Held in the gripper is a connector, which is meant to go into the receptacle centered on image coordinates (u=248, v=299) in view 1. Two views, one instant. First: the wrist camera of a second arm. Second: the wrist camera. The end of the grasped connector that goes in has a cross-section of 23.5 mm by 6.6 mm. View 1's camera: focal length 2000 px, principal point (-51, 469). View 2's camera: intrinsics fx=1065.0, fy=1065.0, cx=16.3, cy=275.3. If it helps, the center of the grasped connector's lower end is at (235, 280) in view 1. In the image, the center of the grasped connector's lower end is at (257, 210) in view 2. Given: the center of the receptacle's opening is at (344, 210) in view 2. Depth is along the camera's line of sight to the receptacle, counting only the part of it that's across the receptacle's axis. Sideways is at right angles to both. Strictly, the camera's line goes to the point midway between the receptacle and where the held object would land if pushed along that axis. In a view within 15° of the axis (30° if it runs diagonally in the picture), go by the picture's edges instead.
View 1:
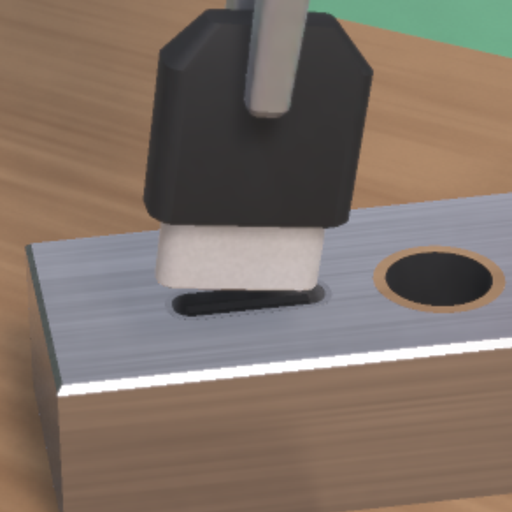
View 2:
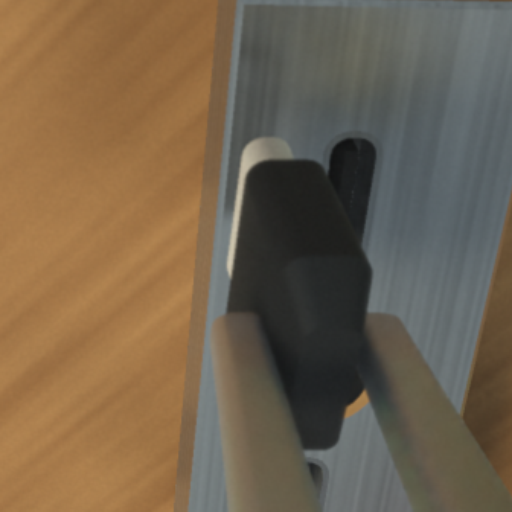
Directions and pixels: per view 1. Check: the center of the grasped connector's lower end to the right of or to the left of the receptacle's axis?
left
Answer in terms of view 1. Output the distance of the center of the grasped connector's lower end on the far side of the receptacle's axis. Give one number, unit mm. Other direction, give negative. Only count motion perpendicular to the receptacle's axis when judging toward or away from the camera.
-15.8
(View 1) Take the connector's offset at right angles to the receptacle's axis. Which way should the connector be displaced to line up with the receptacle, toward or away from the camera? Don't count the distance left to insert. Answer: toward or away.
away
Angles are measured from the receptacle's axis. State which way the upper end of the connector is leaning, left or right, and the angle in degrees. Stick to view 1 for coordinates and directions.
Right, 7 degrees
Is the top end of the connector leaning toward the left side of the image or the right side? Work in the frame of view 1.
Right side
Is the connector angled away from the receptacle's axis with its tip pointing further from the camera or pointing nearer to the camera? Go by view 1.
nearer
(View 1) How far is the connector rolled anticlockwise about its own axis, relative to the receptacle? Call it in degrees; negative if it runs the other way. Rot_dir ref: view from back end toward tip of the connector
0
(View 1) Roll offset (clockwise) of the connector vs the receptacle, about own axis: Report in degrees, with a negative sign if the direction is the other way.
0
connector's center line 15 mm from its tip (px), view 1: (248, 183)
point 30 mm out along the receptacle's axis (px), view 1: (251, 122)
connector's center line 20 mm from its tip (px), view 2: (286, 293)
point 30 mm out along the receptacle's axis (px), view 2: (387, 305)
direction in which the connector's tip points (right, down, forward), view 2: [0.00, -0.58, 0.82]
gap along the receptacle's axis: 12.9 mm
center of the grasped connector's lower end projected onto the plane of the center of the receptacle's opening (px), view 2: (248, 176)
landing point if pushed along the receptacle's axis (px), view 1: (234, 355)
